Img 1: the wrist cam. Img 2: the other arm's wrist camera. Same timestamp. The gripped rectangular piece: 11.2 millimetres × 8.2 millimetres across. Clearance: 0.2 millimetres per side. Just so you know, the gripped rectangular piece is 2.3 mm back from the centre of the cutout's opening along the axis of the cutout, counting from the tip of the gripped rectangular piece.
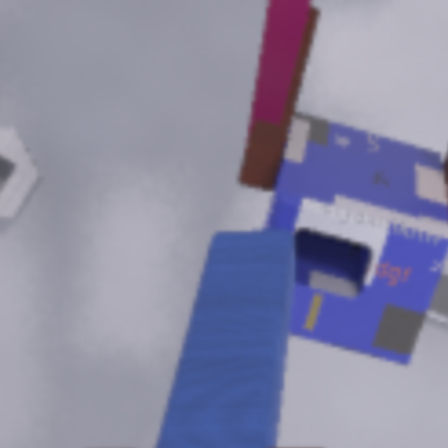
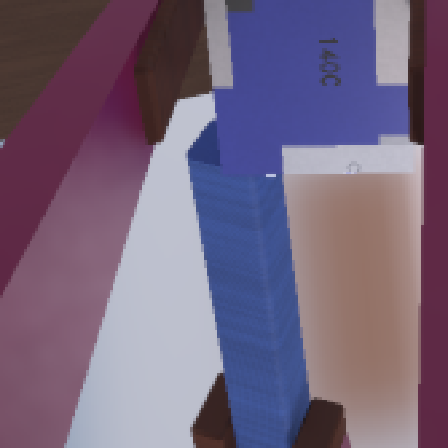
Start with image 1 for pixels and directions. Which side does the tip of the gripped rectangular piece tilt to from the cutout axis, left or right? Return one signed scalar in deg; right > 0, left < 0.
-1
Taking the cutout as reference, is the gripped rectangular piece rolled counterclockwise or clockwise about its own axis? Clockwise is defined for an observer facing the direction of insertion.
counterclockwise
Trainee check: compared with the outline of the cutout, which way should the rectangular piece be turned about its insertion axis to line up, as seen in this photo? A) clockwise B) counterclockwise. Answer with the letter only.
A
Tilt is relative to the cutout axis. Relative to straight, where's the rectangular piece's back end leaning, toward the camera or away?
It's leaning away from the camera.
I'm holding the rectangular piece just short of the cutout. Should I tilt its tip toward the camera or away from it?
Away from the camera.
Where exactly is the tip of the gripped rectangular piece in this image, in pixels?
[253, 257]
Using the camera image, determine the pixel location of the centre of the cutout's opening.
[328, 263]
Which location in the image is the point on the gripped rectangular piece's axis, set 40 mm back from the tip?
[225, 411]
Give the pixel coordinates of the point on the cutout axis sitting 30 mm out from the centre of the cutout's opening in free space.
[317, 361]
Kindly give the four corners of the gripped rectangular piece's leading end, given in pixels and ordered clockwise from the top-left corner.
[209, 231], [292, 228], [296, 282], [215, 285]
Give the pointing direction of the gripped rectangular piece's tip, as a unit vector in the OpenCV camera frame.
[-0.02, -0.44, 0.90]
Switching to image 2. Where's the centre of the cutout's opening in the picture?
[302, 137]
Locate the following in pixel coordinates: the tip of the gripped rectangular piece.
[232, 144]
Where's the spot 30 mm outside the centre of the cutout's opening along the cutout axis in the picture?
[312, 294]
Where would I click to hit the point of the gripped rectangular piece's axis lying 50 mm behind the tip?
[267, 381]
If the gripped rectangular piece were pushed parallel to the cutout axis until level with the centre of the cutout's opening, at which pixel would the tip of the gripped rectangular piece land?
[231, 132]
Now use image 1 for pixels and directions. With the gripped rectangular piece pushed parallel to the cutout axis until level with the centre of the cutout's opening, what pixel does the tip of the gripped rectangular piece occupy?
[255, 251]
